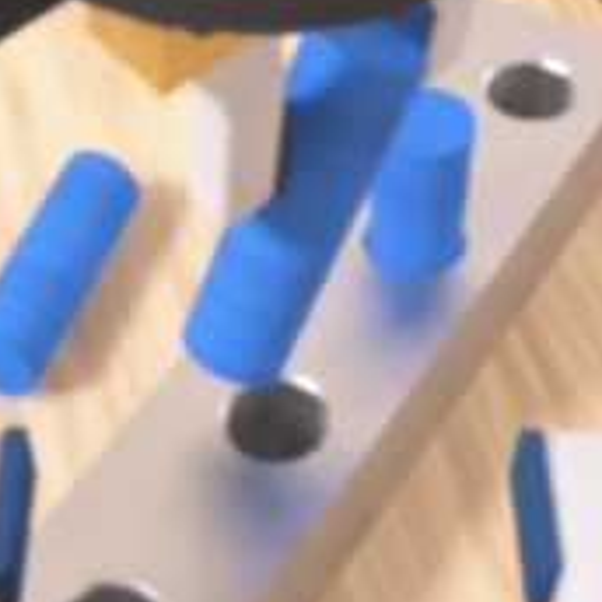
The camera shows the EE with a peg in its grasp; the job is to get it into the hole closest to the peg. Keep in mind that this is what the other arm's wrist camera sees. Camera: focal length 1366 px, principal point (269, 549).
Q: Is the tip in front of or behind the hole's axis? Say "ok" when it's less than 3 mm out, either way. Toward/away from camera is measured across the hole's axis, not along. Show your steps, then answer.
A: Tip at (232, 350), hole at (276, 418)
Gap along the axis ≈ 14.0 mm
Pushed straight in, it lands at (237, 417)
Its miss has a component of 3.1 px away from the viewer
Scale that way ≈ 5.76 px/mm
Offset = 3.1 / 5.76 = 0.5 mm
=> ok
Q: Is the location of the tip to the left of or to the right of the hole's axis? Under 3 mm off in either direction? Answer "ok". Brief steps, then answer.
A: Tip at (232, 350), hole at (276, 418)
Gap along the axis ≈ 14.0 mm
Pushed straight in, it lands at (237, 417)
Its miss has a component of 39.1 px to the left
Scale that way ≈ 7.29 px/mm
Offset = 39.1 / 7.29 = 5.4 mm
=> left
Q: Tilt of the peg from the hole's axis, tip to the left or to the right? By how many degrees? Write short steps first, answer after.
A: Tip at (232, 350)
30 mm back along its center line: (321, 148)
If it were straight, that would be at (217, 171)
The difference has a component of 106.4 px to the right
At about 8.89 px/mm, that's 106.4 / 8.89 = 12.0 mm
Its back end leans asin(12.0 / 30) = 24° that way, so its tip points to the left
=> left, 24 degrees
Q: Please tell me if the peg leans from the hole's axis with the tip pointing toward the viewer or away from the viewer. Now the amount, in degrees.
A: toward, 13 degrees
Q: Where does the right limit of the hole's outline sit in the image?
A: (329, 415)
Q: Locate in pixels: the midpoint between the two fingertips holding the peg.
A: (329, 134)
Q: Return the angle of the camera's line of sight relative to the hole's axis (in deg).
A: 38 degrees
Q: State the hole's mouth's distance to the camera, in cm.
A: 18.8 cm
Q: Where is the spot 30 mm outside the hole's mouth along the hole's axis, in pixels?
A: (270, 262)
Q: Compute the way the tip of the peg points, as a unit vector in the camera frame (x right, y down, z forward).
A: [-0.36, 0.68, 0.64]
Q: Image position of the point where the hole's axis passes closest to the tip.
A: (274, 351)
